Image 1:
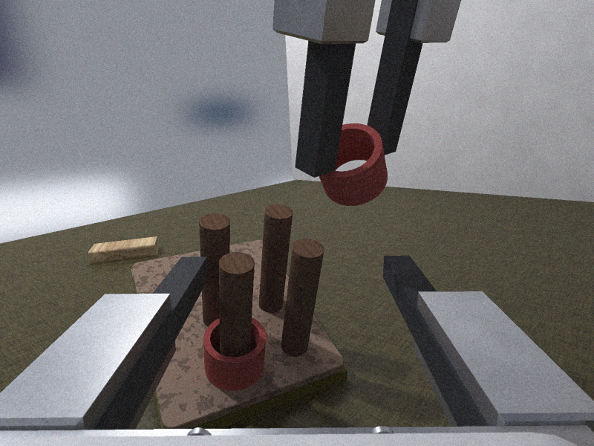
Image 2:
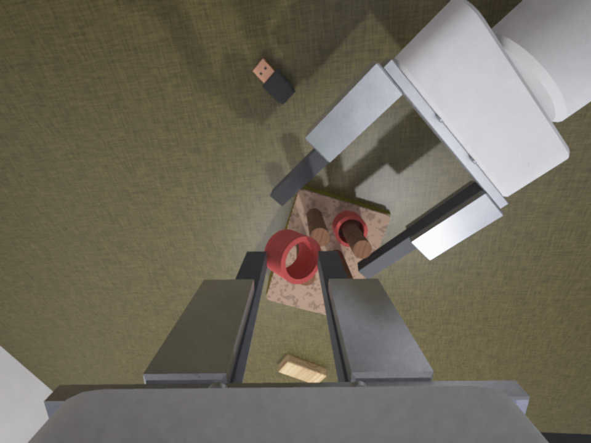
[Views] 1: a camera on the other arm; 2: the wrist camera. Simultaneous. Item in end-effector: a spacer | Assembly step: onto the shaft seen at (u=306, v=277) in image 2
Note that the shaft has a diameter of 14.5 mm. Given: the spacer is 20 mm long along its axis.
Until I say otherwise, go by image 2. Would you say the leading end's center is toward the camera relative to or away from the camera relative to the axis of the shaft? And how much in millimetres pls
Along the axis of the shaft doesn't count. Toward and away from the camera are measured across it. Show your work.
Image 2: leading end at [284, 251], shaft at [306, 277]
Image 1: leading end at [355, 179], shaft at [278, 211]
Let g be the gap along the axis, d the offset away from image 2's camera, and s the offset to the right in image 2
s ≈ -15.2 mm
In image 2 it looks -17.5 mm out along the axis: 0.44 g + 0.89 d + 0.07 s = -17.5
In image 1 it looks 17.3 mm out along the axis: 0.86 g + 0.37 d - 0.35 s = 17.3
Solving: g = 27.8 mm, d = -32.2 mm
Final answer: Toward, 32.2 mm
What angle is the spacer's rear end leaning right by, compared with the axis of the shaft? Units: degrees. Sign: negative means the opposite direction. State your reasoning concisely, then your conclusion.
Leading end at [284, 251]
20 mm back along its center line: [301, 260]
If it were straight, that would be at [282, 263]
The difference has a component of 18.9 px right
At about 1.71 px/mm, that's 18.9 / 1.71 = 11.1 mm
Its rear end leans asin(11.1 / 20) = 34° that way, so its leading end points left
Final answer: 34
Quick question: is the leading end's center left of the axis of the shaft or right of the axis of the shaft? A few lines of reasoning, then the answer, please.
Leading end at [284, 251], shaft at [306, 277]
Gap along the axis ≈ 27.7 mm
Pushed straight on, it lands at [285, 237]
Its miss has a component of 20.3 px left
Scale that way ≈ 1.34 px/mm
Offset = 20.3 / 1.34 = 15.1 mm
Final answer: Left
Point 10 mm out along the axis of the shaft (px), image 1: [280, 194]
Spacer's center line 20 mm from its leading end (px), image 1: [346, 149]
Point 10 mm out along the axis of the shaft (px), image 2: [306, 283]
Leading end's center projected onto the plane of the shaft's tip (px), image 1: [345, 230]
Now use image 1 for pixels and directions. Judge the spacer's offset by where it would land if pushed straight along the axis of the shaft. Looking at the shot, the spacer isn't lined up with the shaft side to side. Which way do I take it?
Left
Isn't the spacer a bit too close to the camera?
Yes
